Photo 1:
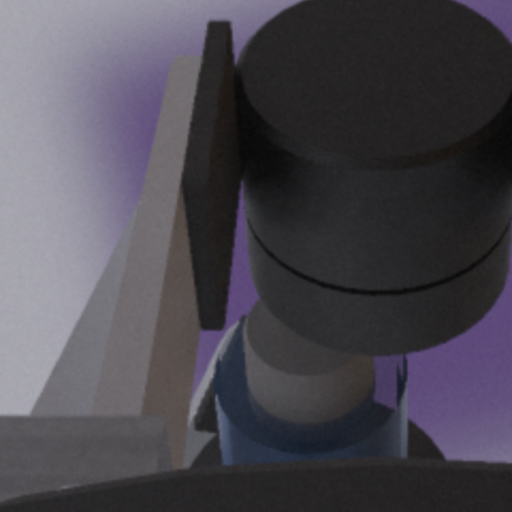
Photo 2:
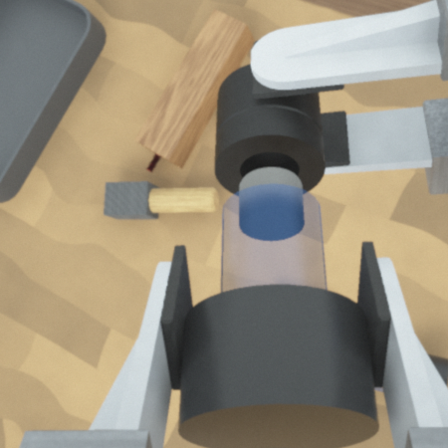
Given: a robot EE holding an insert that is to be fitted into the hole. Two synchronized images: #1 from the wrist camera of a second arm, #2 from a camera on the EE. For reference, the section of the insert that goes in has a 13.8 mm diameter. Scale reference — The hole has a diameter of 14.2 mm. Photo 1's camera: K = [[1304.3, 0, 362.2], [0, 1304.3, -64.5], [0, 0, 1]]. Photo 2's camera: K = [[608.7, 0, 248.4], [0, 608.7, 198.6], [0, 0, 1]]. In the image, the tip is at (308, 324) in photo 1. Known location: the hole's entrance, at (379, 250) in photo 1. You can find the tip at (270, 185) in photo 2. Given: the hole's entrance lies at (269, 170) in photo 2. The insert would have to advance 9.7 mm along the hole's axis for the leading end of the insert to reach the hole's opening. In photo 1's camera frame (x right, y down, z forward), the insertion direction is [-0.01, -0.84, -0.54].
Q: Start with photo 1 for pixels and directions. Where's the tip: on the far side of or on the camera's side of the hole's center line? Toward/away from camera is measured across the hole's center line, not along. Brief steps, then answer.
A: Photo 1: tip at (308, 324), hole at (379, 250)
Photo 2: tip at (270, 185), hole at (269, 170)
Let g be the gap along the axis, d the offset away from photo 1's camera, and s the offset to the right in photo 1
s ≈ -7.5 mm
In photo 1 it looks 7.5 mm out along the axis: 0.69 g - 0.73 d - 0.03 s = 7.5
In photo 2 it looks 0.1 mm across the axis (right is positive): -0.99 d + 0.1 s = 0.1
Solving: g = 9.6 mm, d = -0.9 mm
=> camera's side

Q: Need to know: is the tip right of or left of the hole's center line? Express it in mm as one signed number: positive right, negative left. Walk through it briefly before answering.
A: Tip at (308, 324), hole at (379, 250)
Gap along the axis ≈ 9.7 mm
Pushed straight in, it lands at (305, 259)
Its miss has a component of 74.2 px left
Scale that way ≈ 9.9 px/mm
Offset = 74.2 / 9.9 = 7.5 mm
=> -7.5
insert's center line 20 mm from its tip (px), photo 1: (314, 445)
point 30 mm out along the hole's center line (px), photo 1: (380, 436)
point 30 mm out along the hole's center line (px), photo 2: (272, 284)
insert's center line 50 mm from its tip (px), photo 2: (277, 420)
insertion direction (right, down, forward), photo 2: [0.00, -0.83, 0.56]
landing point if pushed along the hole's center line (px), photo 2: (269, 150)
